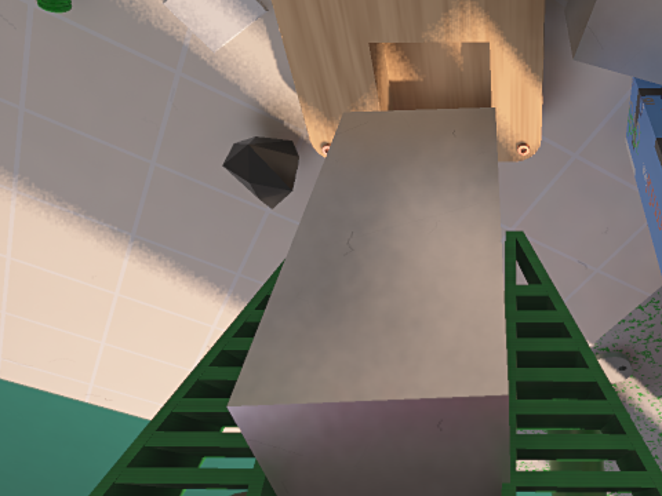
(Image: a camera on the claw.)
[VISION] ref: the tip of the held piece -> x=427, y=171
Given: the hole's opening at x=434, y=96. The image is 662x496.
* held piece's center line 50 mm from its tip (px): x=404, y=345
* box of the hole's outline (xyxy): [368, 41, 493, 143]
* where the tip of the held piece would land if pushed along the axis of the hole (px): x=444, y=90
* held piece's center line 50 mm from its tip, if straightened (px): x=389, y=349
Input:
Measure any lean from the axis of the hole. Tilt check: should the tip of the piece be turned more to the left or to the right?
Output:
right
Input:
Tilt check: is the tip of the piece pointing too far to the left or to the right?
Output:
left
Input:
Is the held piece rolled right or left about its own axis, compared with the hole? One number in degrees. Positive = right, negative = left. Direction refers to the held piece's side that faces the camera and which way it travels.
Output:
0
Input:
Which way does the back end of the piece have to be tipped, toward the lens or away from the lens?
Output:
Away from the lens
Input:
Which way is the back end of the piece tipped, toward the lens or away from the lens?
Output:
Toward the lens
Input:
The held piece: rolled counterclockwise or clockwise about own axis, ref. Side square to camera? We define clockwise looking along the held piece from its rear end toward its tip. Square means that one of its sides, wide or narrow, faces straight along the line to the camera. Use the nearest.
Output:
counterclockwise
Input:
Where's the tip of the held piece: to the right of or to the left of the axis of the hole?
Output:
right
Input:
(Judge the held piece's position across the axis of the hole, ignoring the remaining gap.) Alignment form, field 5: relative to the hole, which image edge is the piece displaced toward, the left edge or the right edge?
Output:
Right edge
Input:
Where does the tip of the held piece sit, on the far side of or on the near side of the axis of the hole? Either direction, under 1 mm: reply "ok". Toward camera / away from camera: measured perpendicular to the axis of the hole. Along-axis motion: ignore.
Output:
near side
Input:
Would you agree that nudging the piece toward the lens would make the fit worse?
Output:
Yes
